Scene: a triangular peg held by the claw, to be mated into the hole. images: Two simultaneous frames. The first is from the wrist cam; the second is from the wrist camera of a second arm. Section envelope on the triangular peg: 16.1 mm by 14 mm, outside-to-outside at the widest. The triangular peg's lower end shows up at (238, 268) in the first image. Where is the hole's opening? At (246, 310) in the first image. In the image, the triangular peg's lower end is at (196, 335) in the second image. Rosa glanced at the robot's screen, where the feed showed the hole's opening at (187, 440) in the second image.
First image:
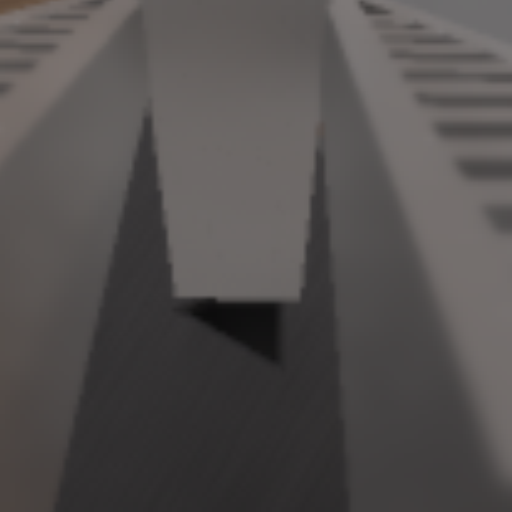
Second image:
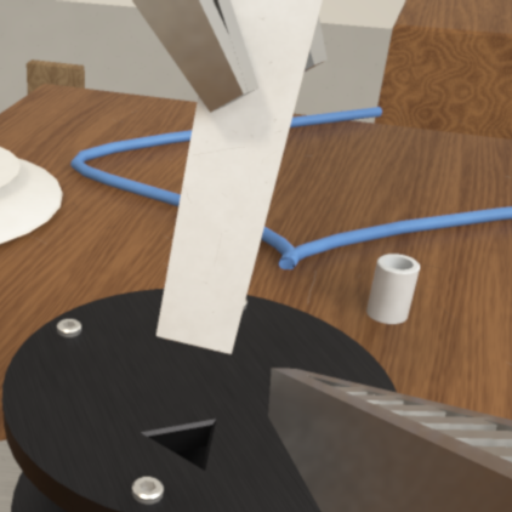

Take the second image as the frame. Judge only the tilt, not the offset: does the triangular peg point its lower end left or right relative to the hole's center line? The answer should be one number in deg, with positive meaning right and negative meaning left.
-6

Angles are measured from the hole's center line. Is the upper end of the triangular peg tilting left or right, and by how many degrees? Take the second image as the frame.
Right, 6 degrees

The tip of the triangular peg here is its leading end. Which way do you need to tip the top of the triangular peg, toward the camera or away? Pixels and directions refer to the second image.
away

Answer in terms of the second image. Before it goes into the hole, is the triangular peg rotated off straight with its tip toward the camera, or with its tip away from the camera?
It's rotated with its tip away from the camera.

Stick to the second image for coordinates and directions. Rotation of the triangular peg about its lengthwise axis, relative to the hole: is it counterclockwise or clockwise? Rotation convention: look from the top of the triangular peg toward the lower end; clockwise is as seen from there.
Counterclockwise

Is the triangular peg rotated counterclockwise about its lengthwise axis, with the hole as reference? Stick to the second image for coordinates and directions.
Yes
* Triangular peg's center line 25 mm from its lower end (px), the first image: (238, 193)
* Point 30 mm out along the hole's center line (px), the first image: (238, 268)
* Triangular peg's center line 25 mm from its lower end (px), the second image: (217, 237)
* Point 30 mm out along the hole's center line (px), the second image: (196, 332)
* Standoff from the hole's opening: 29.4 mm
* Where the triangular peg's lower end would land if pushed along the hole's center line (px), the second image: (187, 440)
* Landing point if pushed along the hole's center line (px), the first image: (245, 309)

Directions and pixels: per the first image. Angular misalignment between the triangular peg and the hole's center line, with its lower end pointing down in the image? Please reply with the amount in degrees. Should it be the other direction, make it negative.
8

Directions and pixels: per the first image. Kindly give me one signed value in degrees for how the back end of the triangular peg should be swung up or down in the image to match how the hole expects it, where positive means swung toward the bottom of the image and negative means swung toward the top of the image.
+8°
